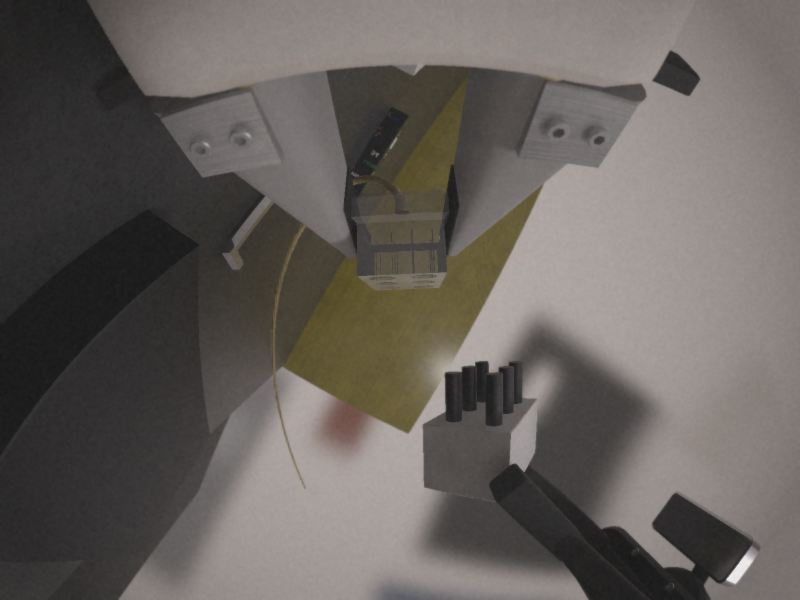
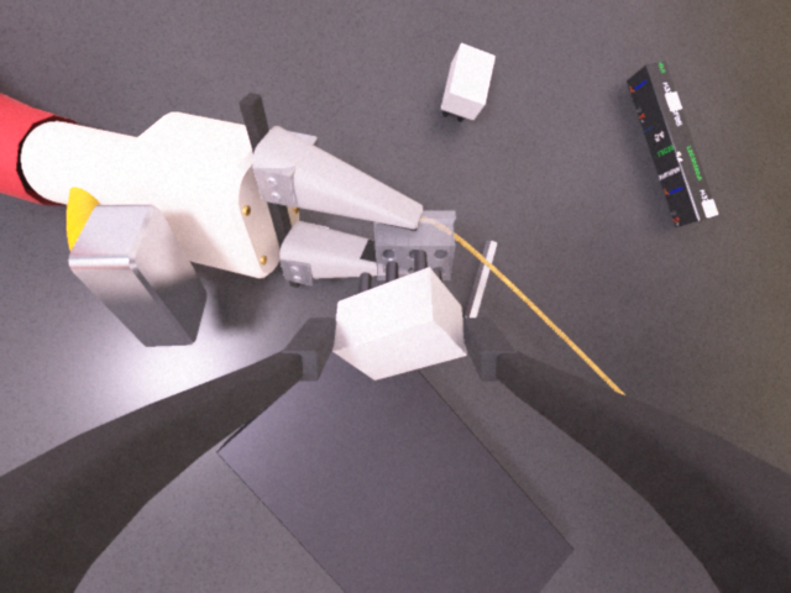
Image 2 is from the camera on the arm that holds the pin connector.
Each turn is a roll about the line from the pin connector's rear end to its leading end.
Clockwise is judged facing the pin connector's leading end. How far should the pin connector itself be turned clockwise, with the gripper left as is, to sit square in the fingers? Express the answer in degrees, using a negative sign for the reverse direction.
-30.7
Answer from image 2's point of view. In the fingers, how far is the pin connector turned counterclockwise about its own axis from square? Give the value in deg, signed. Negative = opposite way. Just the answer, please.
30.7
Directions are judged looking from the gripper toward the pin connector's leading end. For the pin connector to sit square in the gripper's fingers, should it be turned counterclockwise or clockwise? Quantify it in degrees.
clockwise, 30.7 degrees
